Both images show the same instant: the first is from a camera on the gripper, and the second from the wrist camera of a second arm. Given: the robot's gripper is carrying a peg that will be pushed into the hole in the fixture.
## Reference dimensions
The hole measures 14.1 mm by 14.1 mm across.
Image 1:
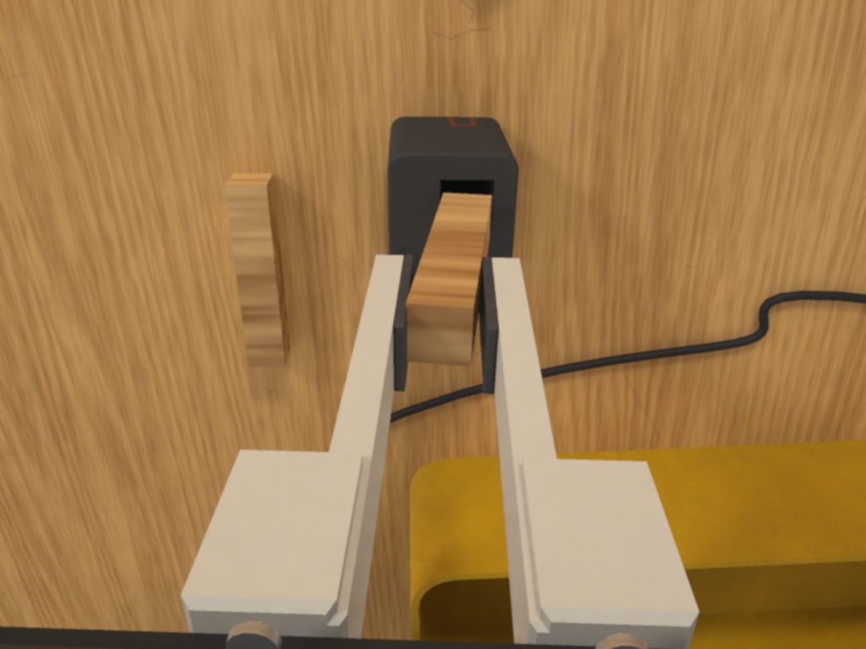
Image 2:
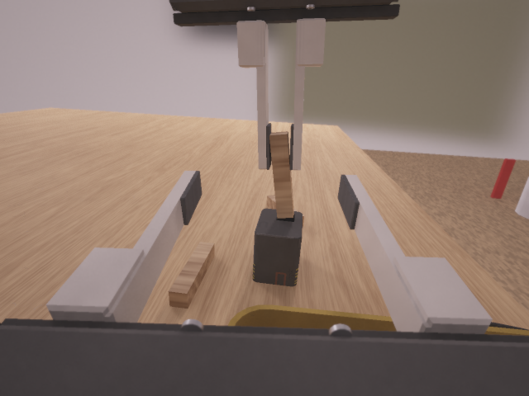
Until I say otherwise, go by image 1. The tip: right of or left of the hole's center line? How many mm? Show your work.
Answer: Tip at (466, 217), hole at (466, 205)
Gap along the axis ≈ 3.2 mm
Pushed straight in, it lands at (465, 212)
Its miss has a component of 2.1 px left
Scale that way ≈ 3.79 px/mm
Offset = 2.1 / 3.79 = 0.6 mm
Answer: 0.6 mm left
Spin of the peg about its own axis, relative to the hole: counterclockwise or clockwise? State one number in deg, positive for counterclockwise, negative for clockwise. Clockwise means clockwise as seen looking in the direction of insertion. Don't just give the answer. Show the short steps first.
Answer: Across its tip, its midline runs from (443, 215) to (490, 218)
Matched to the hole, that would run from (443, 215) to (490, 218)
So it's rolled about 0°
Answer: 0
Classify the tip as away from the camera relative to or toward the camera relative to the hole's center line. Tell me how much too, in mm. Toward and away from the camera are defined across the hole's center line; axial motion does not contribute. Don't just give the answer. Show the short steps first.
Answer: Image 1: tip at (466, 217), hole at (466, 205)
Image 2: tip at (285, 214), hole at (285, 217)
Let g be the gap along the axis, d the offset away from image 1's camera, and s the offset to the right in image 1
s ≈ -0.6 mm
In image 1 it looks 2.8 mm out along the axis: 0.34 g + 0.94 d = 2.8
In image 2 it looks 2.0 mm out along the axis: 0.9 g - 0.42 d + 0.09 s = 2.0
Solving: g = 3.1 mm, d = 1.8 mm
Answer: 1.8 mm away
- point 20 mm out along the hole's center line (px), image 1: (472, 233)
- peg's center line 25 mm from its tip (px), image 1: (457, 254)
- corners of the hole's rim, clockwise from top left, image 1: (440, 179), (494, 179), (491, 231), (439, 230)
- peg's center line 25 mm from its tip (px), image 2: (283, 184)
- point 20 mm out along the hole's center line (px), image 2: (287, 193)
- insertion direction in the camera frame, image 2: [-0.05, 0.92, 0.38]
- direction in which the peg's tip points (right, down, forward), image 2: [0.10, 0.92, 0.37]
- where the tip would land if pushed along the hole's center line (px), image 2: (285, 218)
